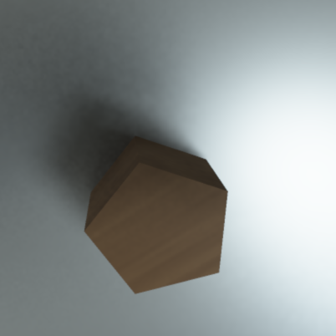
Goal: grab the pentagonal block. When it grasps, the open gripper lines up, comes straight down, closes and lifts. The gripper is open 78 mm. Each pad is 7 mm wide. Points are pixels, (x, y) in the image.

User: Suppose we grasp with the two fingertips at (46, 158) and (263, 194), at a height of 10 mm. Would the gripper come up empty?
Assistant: No
